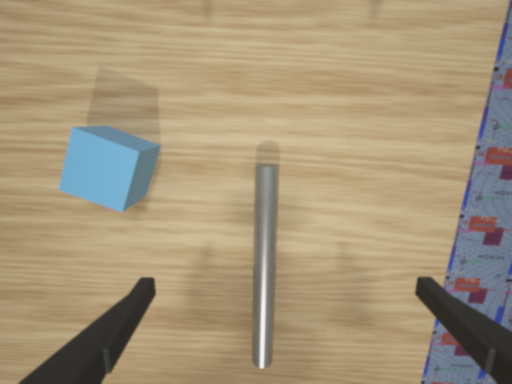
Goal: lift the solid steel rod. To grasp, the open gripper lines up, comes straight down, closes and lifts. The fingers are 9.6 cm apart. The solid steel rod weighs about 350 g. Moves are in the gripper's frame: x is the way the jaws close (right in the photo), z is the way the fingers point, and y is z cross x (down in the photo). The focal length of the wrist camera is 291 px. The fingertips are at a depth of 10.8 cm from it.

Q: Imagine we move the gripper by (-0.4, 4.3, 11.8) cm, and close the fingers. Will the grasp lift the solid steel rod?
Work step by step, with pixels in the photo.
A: Open fingertips: (206, 251) and (325, 250)
Their height above the table: 0.7 cm
Way in: clear.
The fingers overlap it by 1.1 cm from their tips.
Width at the pads: 1.7 cm
Once gripped, the pads press on it head-on.
Weight: about 350 g
Center of mass: (264, 271), 1.7 cm horizontally from the middle of where it's gripped
The pads can hold that.
Answer: Yes

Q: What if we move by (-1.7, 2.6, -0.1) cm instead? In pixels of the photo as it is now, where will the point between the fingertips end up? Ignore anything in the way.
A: (240, 346)

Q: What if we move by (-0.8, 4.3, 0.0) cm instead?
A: (263, 379)

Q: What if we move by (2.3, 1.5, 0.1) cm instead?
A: (344, 318)

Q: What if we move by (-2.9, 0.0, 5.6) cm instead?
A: (224, 229)
